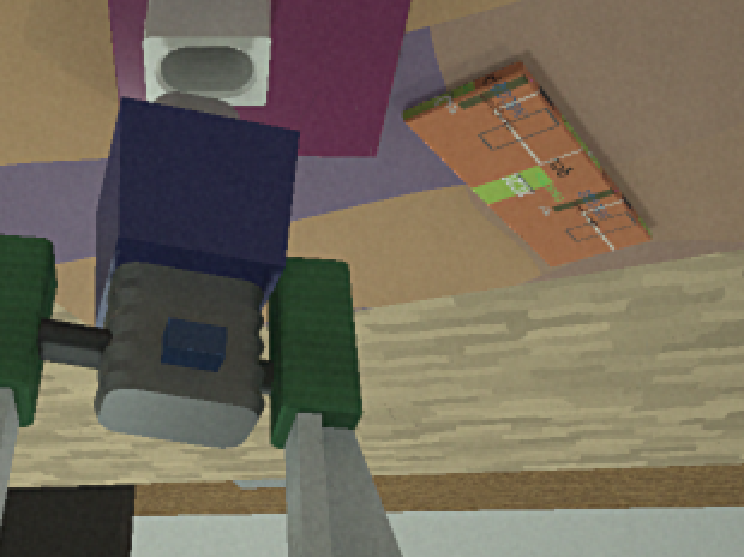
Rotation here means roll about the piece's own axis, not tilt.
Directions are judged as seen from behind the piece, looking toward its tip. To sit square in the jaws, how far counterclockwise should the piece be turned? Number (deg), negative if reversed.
9.1

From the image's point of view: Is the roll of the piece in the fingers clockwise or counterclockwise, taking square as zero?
Clockwise
